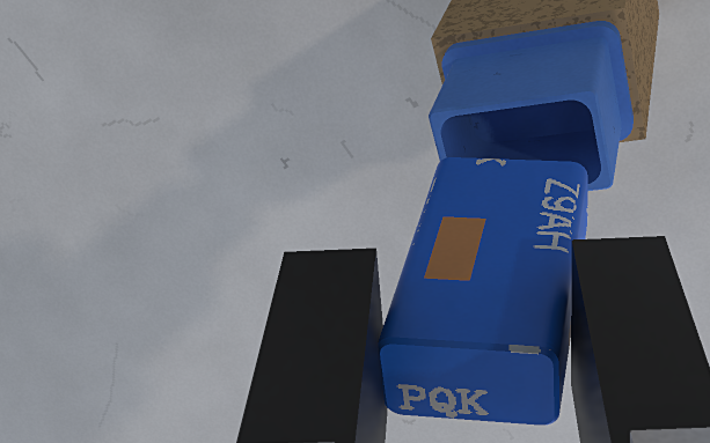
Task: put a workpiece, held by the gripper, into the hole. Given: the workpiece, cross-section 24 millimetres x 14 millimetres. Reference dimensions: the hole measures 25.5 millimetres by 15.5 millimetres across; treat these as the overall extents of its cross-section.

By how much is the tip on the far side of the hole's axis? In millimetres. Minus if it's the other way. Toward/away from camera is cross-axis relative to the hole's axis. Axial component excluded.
2.6
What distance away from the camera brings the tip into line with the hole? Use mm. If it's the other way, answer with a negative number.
-2.6
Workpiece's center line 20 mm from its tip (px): [494, 269]
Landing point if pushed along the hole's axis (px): [521, 165]
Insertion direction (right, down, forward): [0.18, -0.54, 0.82]
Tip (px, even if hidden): [512, 194]
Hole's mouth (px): [520, 150]
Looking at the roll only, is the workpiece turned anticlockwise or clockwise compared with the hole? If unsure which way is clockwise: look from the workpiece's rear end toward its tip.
Clockwise
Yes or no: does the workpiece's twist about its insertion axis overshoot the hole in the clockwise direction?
Yes
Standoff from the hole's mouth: 10.2 mm
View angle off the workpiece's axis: 35°
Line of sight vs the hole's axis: 27°
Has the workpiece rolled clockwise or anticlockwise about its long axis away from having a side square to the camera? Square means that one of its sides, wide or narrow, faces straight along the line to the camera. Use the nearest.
Anticlockwise
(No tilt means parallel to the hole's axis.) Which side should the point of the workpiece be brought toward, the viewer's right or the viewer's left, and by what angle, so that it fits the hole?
The viewer's right, 2°
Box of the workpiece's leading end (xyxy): [440, 158, 583, 229]
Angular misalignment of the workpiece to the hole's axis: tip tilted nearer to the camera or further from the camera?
Nearer
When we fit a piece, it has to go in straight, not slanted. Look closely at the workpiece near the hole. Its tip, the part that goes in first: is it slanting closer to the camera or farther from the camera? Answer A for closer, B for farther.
A
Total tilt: 5°
